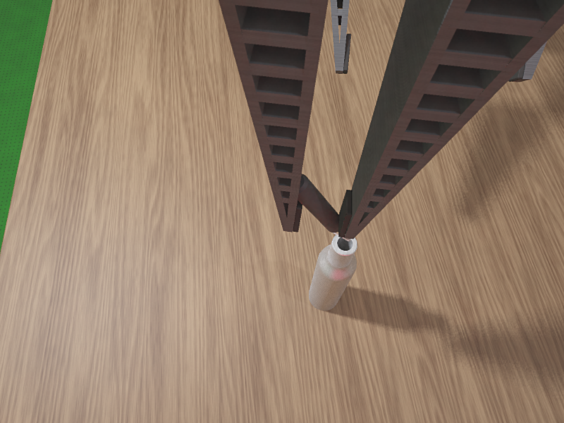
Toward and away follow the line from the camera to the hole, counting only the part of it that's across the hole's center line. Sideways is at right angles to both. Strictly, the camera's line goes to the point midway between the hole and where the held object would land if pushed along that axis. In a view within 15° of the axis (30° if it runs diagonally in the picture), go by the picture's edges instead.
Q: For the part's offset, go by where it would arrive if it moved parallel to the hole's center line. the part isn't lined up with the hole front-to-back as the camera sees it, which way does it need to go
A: back, away from the camera
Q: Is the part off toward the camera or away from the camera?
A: toward the camera
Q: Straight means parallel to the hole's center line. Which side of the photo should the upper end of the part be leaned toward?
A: The right.
